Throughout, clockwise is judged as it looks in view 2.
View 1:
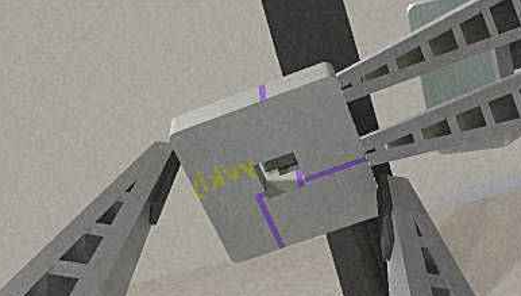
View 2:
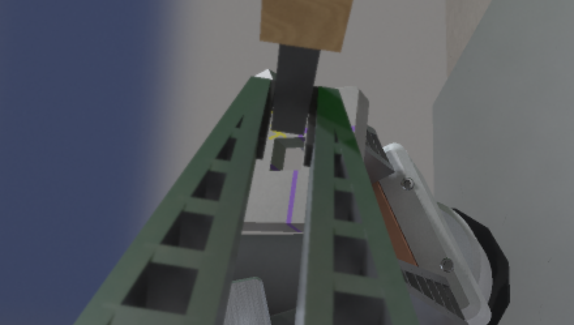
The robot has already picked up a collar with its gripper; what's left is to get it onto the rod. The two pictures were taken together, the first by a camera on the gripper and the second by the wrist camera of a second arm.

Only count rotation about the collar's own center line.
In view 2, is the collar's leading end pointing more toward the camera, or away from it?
toward
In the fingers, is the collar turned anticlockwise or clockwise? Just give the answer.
clockwise
